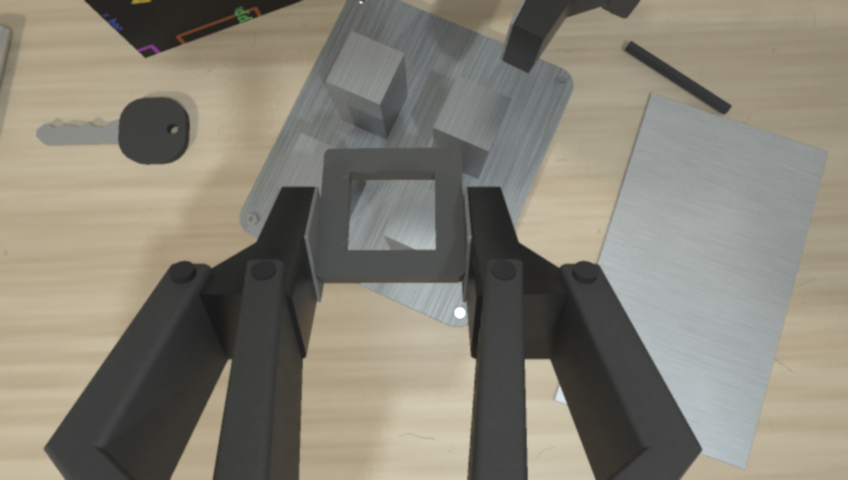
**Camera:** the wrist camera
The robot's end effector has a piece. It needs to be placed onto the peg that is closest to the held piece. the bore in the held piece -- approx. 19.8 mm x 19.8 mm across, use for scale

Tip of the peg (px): (424, 219)
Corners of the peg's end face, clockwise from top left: (408, 180), (464, 204), (440, 260), (383, 235)
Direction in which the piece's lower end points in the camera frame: [0.02, 0.40, 0.92]
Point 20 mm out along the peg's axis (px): (424, 205)
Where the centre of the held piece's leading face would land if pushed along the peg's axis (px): (399, 238)
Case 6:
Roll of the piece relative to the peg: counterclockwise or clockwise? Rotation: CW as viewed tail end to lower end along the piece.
Counterclockwise
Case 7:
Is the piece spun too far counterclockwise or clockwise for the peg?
Counterclockwise
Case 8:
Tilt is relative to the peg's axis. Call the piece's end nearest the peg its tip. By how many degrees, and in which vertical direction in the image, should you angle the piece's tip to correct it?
15° up
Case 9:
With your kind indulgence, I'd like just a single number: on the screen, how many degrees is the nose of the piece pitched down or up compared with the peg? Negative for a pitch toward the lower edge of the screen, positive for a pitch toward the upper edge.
-15°
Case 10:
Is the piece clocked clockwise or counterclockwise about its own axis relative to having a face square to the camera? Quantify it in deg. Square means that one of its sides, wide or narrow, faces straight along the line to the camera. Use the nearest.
Clockwise, 10°
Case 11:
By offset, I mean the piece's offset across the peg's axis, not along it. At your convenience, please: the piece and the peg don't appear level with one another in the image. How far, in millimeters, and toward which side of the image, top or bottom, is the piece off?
Toward the bottom, 5.7 mm
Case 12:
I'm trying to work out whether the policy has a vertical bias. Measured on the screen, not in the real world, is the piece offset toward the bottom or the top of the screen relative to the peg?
Bottom
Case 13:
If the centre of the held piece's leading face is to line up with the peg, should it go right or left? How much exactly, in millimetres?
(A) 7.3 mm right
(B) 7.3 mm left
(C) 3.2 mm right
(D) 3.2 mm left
A
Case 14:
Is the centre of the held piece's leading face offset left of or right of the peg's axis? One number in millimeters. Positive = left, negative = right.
7.3
